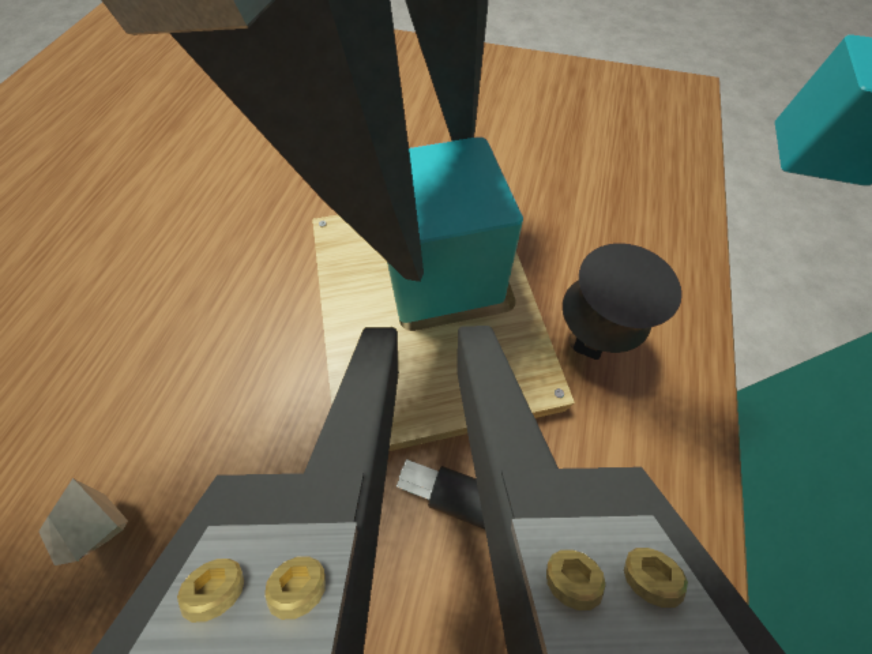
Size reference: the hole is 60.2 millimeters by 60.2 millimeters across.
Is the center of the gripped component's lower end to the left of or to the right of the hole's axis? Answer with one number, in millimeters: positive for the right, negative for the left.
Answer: -3.1
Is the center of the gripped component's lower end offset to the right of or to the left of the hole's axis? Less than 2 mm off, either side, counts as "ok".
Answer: Left
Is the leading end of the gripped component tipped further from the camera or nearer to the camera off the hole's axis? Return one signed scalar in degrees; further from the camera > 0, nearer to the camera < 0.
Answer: -3
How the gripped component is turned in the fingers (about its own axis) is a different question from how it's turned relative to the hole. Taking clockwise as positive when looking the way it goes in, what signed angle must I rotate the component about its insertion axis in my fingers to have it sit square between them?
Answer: 31°
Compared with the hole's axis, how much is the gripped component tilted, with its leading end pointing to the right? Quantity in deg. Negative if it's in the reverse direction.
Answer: 1
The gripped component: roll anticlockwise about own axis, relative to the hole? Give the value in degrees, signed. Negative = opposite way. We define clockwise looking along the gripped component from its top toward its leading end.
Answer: 0
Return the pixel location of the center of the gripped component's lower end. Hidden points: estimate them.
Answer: (441, 271)
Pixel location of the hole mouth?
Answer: (447, 272)
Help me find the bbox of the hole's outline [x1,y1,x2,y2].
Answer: [382, 219, 519, 333]
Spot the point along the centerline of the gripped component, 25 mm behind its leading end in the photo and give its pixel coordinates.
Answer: (441, 238)
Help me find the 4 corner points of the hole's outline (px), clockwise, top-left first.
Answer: (382, 238), (486, 219), (519, 309), (401, 333)
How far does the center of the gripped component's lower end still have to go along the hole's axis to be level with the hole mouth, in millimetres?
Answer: 2.1 mm
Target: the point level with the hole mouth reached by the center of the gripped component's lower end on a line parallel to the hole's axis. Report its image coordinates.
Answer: (441, 273)
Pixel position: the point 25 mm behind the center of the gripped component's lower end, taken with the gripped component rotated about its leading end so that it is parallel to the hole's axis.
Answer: (441, 240)
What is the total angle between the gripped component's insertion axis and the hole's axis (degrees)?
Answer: 3
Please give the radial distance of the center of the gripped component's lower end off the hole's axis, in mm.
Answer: 3.2
